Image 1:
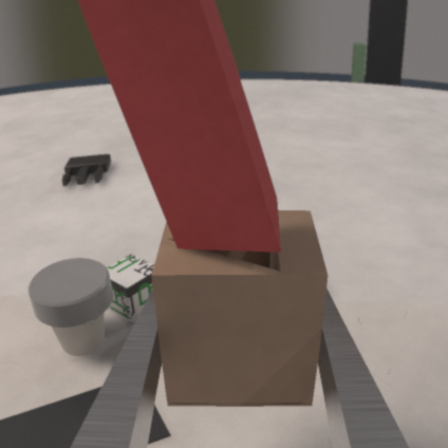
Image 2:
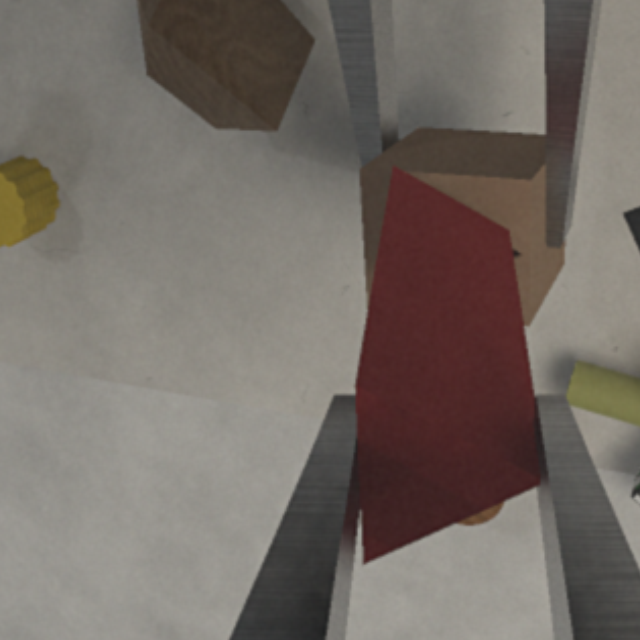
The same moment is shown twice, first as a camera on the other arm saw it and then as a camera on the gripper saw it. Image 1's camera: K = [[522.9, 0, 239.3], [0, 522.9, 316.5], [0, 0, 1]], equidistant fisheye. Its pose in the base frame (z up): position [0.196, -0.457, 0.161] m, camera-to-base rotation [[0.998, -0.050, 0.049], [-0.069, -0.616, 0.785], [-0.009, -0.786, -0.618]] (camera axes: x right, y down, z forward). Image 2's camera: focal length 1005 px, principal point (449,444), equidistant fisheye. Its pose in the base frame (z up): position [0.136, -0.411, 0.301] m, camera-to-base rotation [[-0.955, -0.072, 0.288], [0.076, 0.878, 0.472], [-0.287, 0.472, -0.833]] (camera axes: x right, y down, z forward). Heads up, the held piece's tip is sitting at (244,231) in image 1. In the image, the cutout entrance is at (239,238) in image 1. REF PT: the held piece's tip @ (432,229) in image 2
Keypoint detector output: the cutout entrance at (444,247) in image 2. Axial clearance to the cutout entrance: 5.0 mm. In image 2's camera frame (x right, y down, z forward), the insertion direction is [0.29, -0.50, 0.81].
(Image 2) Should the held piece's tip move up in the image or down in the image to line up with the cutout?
down

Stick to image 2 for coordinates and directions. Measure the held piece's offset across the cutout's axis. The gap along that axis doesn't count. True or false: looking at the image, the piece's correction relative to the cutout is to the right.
True

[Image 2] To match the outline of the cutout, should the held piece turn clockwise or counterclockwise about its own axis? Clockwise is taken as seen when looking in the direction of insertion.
counterclockwise

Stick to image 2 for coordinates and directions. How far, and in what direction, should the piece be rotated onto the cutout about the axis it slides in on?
2 degrees counterclockwise

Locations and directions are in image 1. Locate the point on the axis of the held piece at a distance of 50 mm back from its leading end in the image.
(171,21)

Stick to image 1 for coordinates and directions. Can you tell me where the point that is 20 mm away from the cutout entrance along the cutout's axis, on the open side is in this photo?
(239,161)

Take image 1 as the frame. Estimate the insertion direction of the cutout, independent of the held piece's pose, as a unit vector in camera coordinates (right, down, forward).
[0.00, 0.81, 0.59]

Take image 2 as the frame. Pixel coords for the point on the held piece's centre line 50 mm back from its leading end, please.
(428,330)

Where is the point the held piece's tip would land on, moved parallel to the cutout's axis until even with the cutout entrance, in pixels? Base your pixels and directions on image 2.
(439,221)

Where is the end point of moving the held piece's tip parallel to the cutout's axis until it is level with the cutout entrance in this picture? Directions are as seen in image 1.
(244,250)
